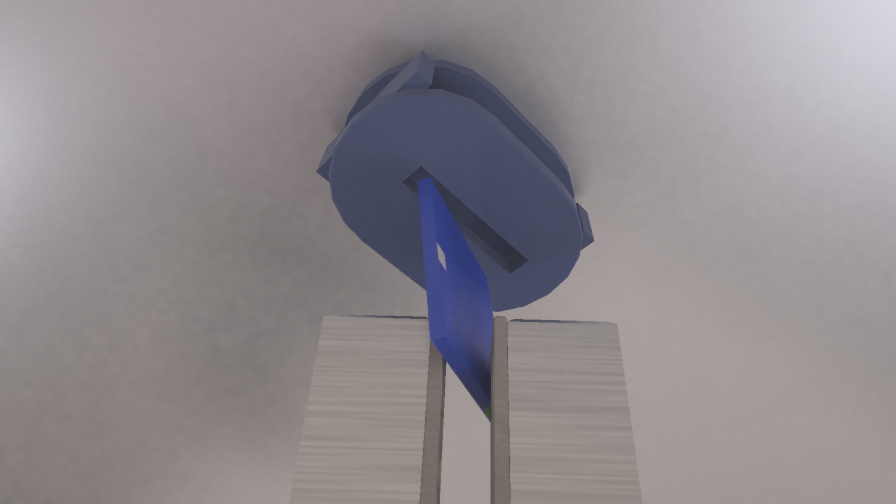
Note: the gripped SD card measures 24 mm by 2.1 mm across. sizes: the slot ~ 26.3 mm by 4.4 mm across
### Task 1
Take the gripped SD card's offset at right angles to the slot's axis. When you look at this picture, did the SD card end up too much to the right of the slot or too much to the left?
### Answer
left
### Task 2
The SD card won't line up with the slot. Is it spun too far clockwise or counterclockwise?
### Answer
It's spun 21.6° too far clockwise.
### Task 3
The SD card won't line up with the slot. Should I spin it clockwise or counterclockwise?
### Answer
Spin it 21.6° counterclockwise.
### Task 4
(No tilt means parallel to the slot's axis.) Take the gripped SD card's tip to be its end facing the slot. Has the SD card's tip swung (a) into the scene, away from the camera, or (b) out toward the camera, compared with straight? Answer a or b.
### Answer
b
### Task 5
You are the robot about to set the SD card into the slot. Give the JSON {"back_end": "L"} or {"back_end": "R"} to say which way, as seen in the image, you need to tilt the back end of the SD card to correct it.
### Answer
{"back_end": "L"}
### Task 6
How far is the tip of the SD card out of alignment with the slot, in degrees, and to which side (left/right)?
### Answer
7.3 degrees, left
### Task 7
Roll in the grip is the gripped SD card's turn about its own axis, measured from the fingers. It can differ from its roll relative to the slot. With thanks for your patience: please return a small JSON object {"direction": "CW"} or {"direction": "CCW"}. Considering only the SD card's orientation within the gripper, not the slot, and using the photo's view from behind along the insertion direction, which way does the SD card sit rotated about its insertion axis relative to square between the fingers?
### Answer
{"direction": "CCW"}
